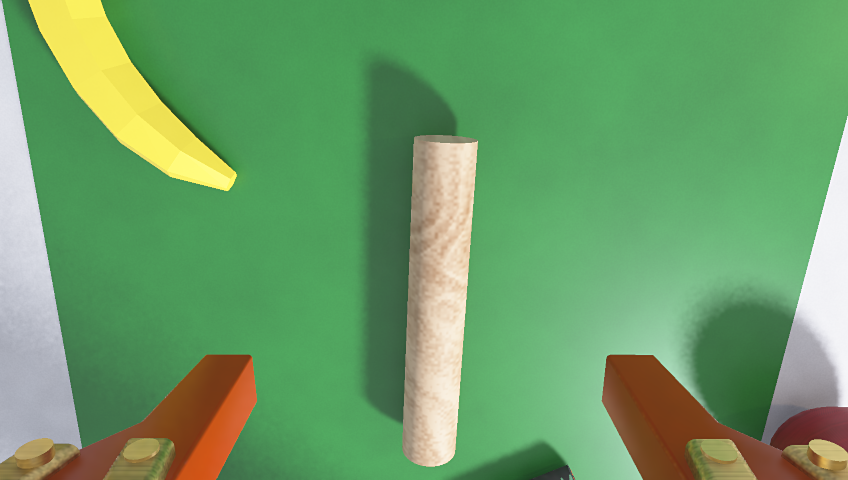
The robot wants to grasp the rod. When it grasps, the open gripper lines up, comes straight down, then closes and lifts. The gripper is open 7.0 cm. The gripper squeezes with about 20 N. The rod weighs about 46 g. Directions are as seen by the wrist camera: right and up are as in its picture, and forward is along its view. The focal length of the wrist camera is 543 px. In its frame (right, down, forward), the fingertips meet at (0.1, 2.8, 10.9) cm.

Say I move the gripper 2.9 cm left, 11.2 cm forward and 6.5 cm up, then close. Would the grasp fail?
Yes

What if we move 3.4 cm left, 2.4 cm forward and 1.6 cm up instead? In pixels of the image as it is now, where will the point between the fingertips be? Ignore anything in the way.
(289, 290)
